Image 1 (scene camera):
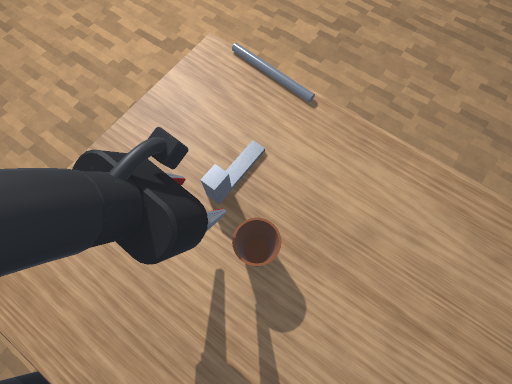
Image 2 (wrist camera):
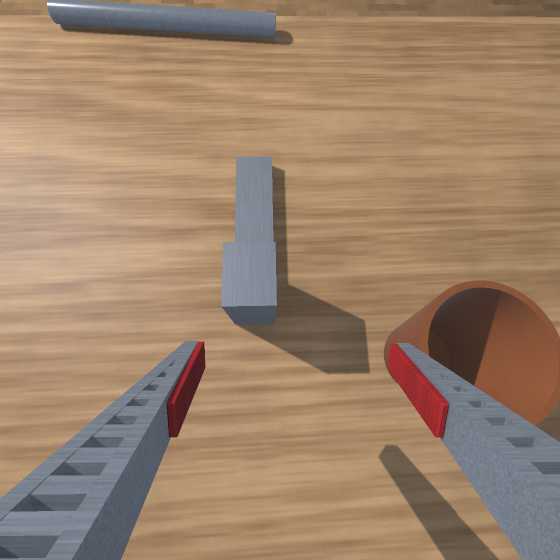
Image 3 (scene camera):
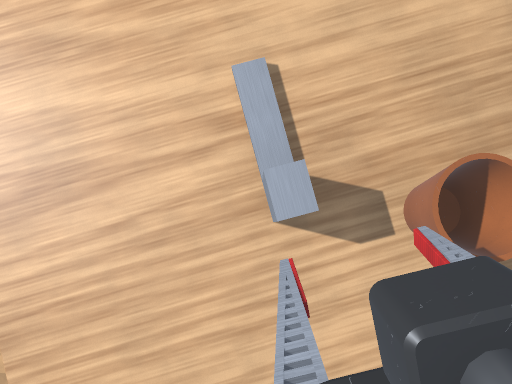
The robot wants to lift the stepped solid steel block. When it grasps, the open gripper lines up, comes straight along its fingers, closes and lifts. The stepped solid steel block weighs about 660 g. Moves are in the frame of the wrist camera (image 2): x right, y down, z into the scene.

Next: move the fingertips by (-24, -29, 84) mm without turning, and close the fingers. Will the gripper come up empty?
No.
